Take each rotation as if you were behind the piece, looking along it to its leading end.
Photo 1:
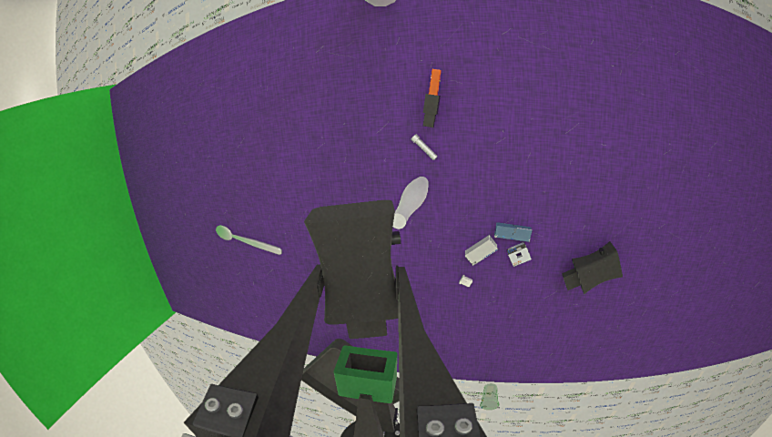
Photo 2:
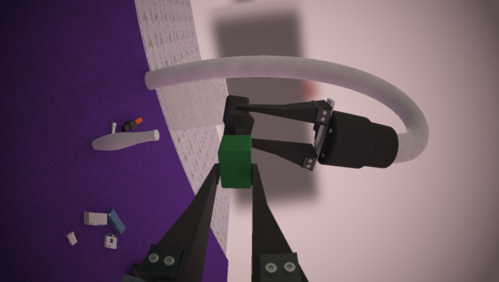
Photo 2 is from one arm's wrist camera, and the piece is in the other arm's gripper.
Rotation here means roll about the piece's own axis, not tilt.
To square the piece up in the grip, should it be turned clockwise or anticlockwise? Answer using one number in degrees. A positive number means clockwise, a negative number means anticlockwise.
3
